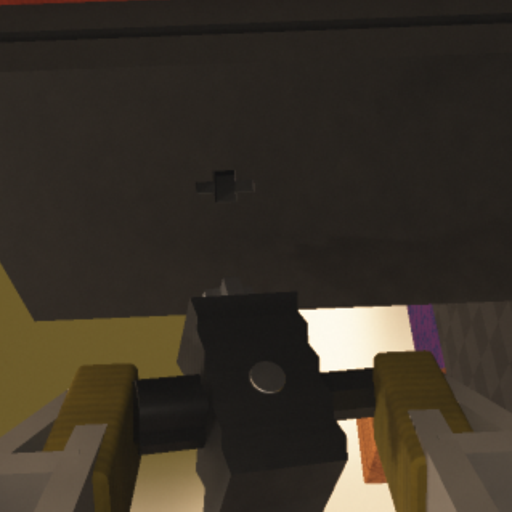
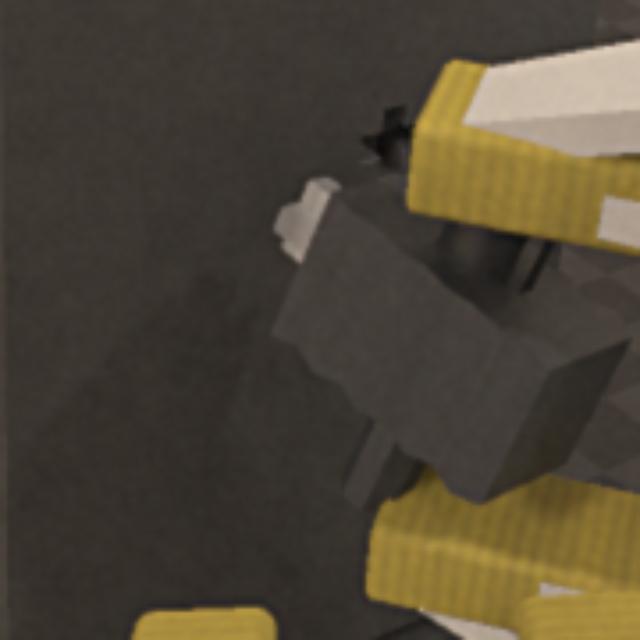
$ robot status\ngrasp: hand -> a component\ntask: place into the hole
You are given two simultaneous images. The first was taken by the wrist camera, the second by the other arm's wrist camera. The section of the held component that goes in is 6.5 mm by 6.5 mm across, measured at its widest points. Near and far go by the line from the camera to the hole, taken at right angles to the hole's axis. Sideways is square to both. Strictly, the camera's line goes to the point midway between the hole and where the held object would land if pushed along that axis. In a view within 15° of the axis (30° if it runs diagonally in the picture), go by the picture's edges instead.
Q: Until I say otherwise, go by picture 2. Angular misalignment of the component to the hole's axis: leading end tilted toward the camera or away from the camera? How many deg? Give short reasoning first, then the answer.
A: If it were straight, the component would be seen about 45° from end-on
It's seen about 61° from end-on
Its tail end leans 61 - 45 = 16° away from the camera, so its leading end points toward the camera
=> Toward, 16°
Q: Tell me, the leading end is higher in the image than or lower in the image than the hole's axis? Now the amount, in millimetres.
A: Lower, 9.1 mm
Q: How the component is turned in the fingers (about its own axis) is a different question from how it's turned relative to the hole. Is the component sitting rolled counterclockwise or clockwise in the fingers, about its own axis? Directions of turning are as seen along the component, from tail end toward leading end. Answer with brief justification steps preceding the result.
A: Across its leading end, its midline runs from (289, 244) to (318, 177)
Square in the fingers, that would run from (295, 242) to (312, 179)
So it's rolled about 12° clockwise
=> Clockwise
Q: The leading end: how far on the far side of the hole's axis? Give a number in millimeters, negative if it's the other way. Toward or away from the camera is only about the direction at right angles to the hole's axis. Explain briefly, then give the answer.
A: Picture 2: leading end at (304, 211), hole at (393, 142)
Picture 1: leading end at (226, 292), hole at (224, 187)
Let g be the gap along the axis, d the offset away from picture 2's camera, and s the offset downward in picture 2
s ≈ 9.1 mm
In picture 2 it looks -2.3 mm out along the axis: 0.71 g + 0.7 d - 0.03 s = -2.3
In picture 1 it looks 13.7 mm out along the axis: 0.83 g - 0.41 d + 0.36 s = 13.7
Solving: g = 7.4 mm, d = -10.4 mm
=> -10.4
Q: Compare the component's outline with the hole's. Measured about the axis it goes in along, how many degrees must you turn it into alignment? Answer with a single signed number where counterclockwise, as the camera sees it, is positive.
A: +14 degrees
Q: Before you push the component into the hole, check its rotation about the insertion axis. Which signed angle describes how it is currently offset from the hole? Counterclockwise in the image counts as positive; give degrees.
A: -14°
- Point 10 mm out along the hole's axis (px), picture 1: (226, 260)
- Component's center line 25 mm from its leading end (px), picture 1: (274, 477)
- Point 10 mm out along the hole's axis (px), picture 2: (461, 194)
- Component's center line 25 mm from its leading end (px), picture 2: (536, 402)
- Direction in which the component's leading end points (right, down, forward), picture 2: [-0.70, -0.52, 0.48]
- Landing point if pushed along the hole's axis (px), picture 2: (257, 171)
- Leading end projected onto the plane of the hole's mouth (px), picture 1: (226, 243)
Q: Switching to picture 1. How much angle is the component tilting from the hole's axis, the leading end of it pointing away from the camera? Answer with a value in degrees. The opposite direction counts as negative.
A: 13
